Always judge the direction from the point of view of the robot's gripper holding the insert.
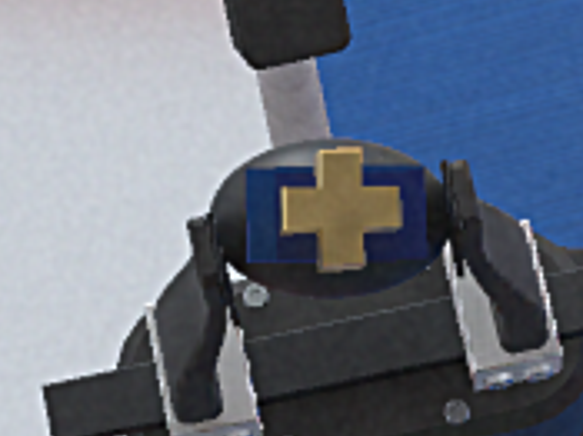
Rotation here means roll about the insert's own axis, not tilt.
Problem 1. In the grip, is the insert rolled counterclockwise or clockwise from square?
counterclockwise
